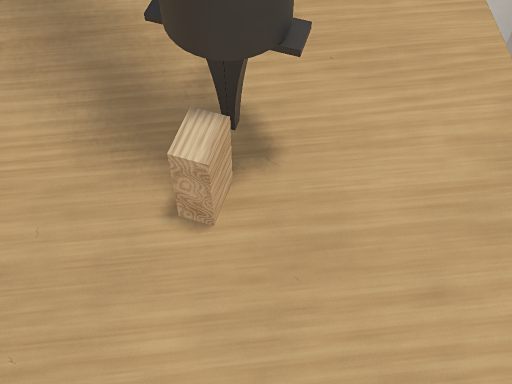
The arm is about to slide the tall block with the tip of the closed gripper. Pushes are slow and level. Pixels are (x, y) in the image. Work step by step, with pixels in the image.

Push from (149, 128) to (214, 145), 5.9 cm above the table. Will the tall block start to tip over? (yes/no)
Center of mass: (202, 169)
The push is 5.9 cm up, and the edge of the base is 1.2 cm past the center of mass.
Tipping takes table friction over about 0.2, and most tables have more.
Answer: yes
